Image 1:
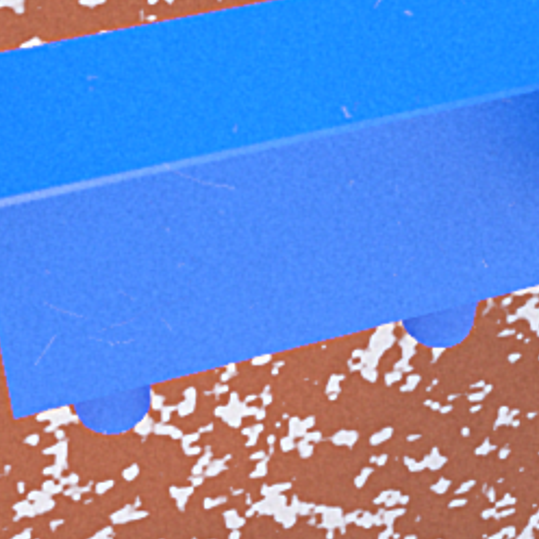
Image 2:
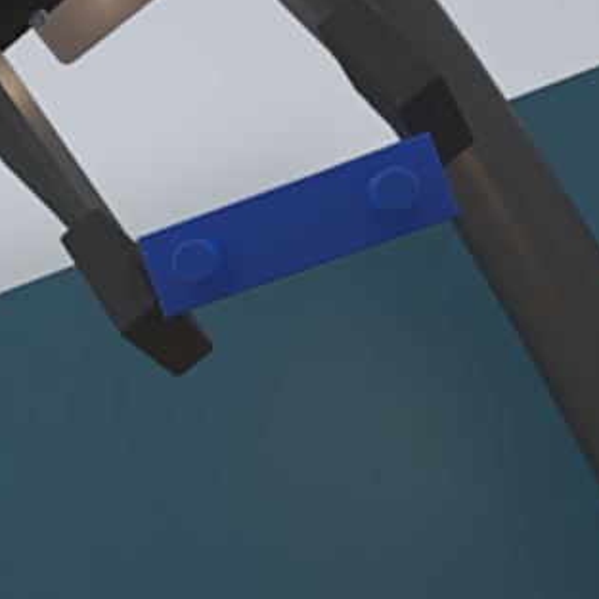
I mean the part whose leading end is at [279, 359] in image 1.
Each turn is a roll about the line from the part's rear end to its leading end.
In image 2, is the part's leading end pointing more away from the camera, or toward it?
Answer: Toward
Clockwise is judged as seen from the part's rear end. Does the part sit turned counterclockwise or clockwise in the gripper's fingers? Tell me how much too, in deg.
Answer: Counterclockwise, 19.3°
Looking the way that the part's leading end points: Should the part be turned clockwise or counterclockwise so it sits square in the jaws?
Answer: Clockwise
